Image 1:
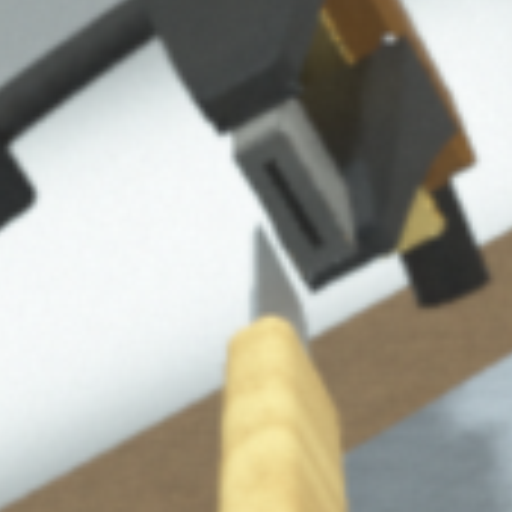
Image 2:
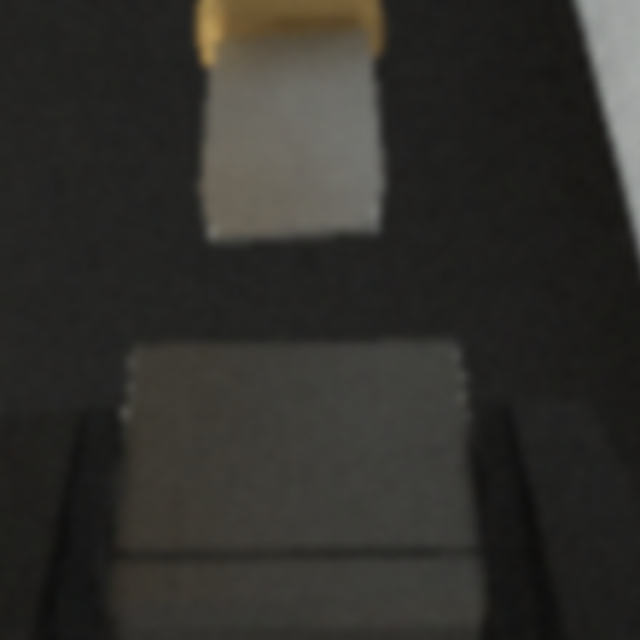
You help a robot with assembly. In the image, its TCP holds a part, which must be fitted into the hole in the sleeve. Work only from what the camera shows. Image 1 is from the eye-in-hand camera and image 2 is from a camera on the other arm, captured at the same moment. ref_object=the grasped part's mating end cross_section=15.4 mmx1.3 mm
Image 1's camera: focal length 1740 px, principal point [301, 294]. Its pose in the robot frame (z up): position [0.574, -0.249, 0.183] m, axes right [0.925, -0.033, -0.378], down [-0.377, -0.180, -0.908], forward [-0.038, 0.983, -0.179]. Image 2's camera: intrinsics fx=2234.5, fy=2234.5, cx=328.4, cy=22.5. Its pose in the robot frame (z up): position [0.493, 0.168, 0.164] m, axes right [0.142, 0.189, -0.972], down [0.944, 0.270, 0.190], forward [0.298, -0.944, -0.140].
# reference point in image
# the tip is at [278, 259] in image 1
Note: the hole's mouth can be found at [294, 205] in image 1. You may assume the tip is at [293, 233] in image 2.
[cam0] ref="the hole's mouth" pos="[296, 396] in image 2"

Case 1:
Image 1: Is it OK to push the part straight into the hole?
Not yet. Roll the part 4° counterclockwise, as seen from its tail end. Move the part 2.6 mm right and 1.2 mm towards the camera. Then slide it straight in.
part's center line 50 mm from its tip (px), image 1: [283, 411]
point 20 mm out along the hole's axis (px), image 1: [296, 250]
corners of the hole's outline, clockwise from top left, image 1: [262, 164], [274, 158], [325, 244], [313, 250]
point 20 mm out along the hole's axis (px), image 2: [294, 266]
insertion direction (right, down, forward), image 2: [0.02, 0.38, -0.92]
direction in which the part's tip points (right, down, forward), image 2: [0.02, 0.38, -0.92]
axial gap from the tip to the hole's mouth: 20.3 mm
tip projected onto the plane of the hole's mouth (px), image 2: [294, 362]
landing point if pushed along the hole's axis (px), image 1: [277, 213]
